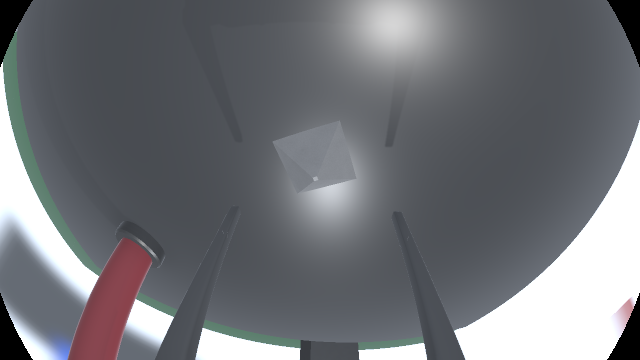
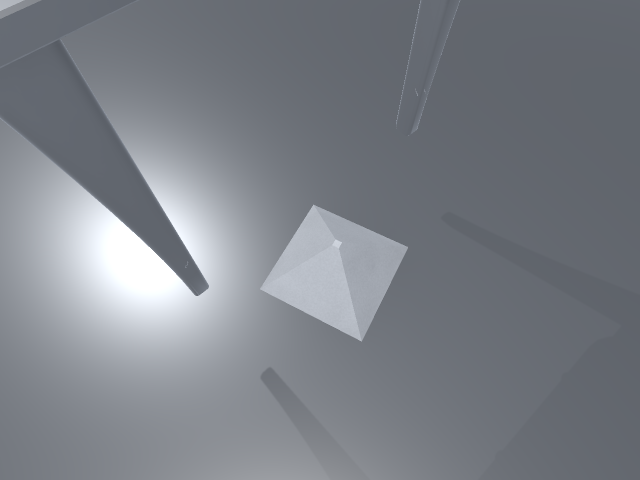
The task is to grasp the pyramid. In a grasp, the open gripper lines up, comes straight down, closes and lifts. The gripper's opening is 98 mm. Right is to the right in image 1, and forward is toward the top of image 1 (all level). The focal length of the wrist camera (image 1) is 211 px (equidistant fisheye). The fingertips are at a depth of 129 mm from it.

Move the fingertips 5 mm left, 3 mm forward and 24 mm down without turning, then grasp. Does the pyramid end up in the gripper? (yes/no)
no

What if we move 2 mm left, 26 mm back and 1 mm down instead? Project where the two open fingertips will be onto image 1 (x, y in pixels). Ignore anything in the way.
[246, 234] and [381, 239]

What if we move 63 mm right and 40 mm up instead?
[343, 268] and [493, 252]

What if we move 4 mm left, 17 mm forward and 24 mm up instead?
[212, 215] and [403, 223]

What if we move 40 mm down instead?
[255, 175] and [379, 179]

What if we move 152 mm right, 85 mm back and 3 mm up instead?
[424, 274] and [491, 261]

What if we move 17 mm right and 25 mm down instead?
[271, 186] and [404, 191]

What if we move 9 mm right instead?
[252, 210] and [404, 214]
